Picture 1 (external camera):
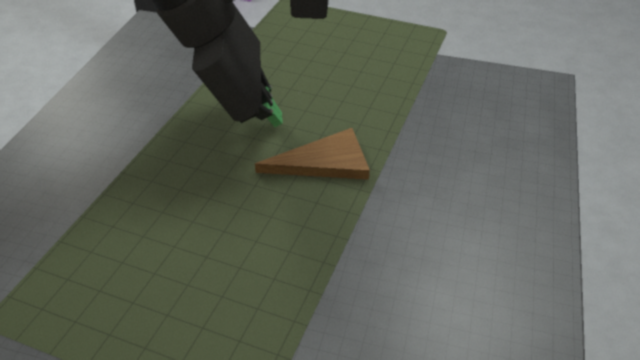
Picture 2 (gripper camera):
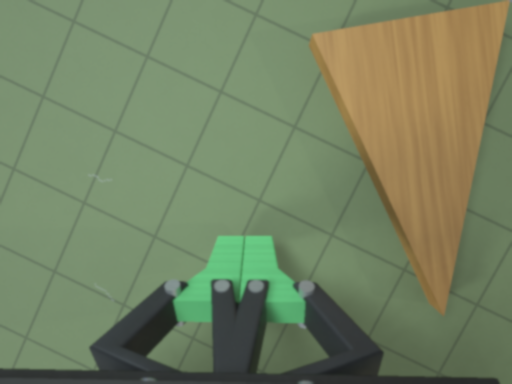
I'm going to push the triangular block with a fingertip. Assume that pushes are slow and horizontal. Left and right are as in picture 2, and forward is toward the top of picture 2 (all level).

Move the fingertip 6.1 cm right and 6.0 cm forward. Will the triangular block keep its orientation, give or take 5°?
No

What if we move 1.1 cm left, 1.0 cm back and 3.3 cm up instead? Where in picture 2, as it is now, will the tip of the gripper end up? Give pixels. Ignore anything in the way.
[200, 305]

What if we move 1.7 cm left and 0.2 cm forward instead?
[200, 239]

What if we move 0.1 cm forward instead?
[245, 243]
